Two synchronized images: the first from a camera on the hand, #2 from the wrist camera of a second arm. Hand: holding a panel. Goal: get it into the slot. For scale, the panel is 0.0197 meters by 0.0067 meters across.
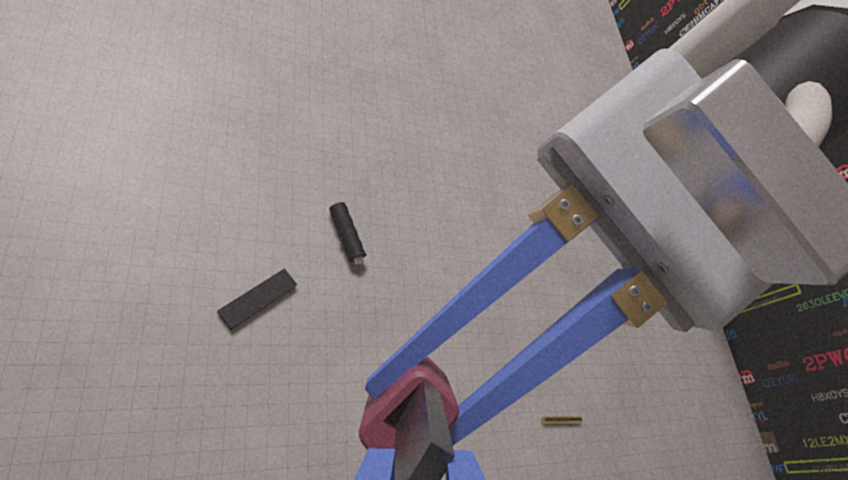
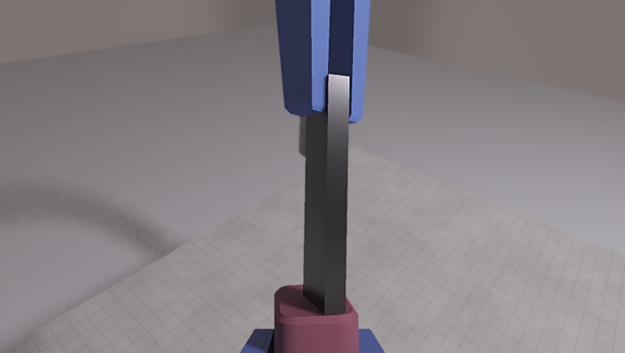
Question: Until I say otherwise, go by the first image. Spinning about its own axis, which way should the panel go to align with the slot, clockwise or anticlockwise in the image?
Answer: It should go clockwise.
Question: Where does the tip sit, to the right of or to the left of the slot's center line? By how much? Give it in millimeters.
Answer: 3.3 mm right
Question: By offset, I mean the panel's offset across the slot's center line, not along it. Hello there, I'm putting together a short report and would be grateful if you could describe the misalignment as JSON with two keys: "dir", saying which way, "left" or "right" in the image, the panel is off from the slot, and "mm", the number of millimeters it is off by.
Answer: {"dir": "right", "mm": 3.3}
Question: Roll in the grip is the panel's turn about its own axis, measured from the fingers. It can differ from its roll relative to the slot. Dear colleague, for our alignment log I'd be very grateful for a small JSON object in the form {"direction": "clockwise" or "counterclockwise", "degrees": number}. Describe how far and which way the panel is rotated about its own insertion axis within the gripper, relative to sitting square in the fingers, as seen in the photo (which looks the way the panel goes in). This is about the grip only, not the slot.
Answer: {"direction": "clockwise", "degrees": 30}
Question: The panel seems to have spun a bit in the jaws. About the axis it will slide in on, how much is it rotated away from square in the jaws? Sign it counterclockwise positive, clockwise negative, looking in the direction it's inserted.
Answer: -30°
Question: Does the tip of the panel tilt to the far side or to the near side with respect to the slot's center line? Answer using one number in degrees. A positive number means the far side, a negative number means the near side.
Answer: 1
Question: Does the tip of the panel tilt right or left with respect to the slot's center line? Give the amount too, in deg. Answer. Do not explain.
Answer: 1° right
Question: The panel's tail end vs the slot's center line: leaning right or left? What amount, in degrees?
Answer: 1° left
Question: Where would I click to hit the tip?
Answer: (417, 406)
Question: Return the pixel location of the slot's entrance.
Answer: (408, 408)
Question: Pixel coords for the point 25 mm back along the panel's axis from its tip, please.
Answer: (418, 426)
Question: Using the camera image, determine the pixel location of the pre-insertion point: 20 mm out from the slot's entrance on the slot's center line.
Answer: (409, 425)
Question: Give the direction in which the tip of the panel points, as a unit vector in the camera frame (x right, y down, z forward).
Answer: [-0.03, 0.06, 1.00]
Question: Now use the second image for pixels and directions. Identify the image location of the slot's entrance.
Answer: (326, 301)
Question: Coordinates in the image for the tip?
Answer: (322, 303)
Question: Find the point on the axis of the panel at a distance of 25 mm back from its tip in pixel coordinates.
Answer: (324, 224)
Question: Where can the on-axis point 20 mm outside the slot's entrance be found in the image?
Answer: (326, 239)
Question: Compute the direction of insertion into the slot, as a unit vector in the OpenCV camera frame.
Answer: [0.00, 1.00, -0.01]
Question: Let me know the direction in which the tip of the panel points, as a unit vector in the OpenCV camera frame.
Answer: [-0.02, 1.00, -0.02]
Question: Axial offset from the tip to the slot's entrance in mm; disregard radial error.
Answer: 0.3 mm
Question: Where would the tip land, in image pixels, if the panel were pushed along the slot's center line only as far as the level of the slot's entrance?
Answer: (322, 304)
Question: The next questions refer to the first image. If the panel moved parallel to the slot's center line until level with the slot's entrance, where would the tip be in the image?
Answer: (417, 406)
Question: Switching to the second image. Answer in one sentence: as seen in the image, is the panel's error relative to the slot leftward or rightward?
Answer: Its error is leftward.
